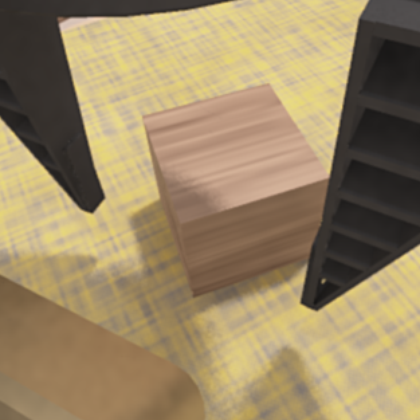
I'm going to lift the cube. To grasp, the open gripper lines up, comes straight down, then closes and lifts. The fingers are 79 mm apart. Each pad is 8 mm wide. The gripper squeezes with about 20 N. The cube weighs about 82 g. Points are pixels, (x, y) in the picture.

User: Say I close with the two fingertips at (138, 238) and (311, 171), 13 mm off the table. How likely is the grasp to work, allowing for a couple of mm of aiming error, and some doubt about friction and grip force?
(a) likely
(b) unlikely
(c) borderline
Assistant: a
